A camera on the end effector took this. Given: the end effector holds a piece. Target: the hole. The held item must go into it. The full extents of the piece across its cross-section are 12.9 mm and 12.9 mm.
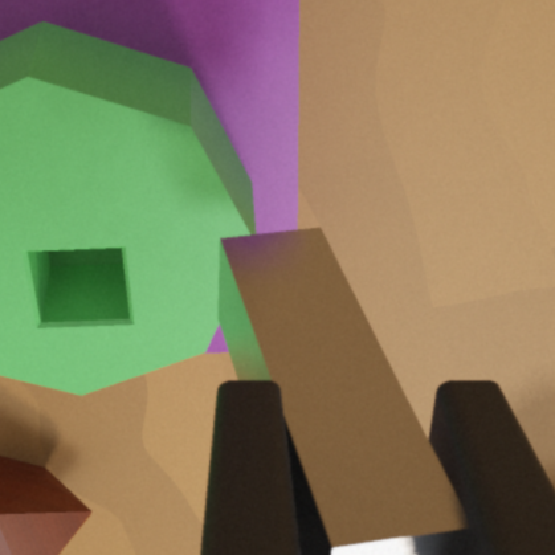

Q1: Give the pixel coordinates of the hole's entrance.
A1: (79, 288)

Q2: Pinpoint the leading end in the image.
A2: (268, 273)

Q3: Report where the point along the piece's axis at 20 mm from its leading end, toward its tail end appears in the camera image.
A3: (311, 380)

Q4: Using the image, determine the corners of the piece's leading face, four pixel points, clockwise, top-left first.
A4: (219, 238), (320, 227), (313, 306), (217, 318)

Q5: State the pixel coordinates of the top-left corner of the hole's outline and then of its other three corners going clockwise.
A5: (26, 254), (121, 250), (129, 321), (40, 325)

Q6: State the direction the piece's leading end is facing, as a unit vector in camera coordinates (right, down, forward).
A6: [-0.18, -0.58, 0.79]

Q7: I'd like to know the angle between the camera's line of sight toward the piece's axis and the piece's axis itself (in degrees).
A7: 41

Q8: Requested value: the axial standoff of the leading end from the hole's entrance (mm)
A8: 12.3

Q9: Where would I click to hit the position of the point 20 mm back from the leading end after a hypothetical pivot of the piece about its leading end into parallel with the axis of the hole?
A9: (277, 384)

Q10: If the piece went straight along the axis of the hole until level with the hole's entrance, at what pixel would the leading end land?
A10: (263, 217)

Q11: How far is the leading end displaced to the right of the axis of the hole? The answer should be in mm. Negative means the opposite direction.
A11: 25.5

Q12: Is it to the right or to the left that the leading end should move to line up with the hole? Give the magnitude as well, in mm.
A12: 25.5 mm left

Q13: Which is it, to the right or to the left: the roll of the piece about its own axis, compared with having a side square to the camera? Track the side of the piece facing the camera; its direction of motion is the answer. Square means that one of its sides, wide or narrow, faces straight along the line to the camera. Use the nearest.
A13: right

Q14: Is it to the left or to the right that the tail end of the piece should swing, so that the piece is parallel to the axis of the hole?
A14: left

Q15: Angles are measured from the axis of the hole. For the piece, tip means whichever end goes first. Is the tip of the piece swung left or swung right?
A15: It's swung left.

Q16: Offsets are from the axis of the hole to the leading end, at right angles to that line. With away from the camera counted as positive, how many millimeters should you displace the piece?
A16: 13.8 mm

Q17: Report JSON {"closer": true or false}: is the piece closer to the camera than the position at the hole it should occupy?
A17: {"closer": true}

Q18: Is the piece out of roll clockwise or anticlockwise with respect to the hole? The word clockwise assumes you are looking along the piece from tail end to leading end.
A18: clockwise

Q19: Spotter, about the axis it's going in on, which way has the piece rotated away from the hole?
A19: Clockwise

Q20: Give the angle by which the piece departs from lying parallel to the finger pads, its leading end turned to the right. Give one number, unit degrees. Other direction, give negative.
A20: -11

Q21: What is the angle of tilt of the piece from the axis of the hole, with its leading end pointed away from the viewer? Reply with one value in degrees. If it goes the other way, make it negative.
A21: 1
